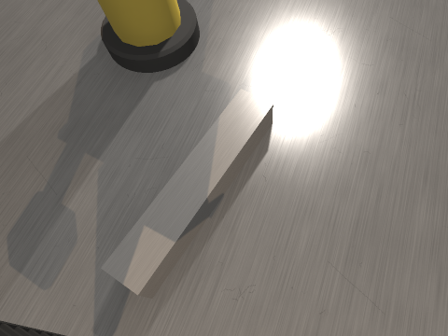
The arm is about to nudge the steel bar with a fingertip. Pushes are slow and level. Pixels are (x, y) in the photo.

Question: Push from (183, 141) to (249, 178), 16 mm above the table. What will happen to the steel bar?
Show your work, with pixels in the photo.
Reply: In the photo, it goes mostly right.
The center of mass is at (200, 184).
The push's line passes above the center of mass.
Pushing right, above the center of mass, turns it clockwise.
Answer: It slides, and turns clockwise by about 35° (seen from above).
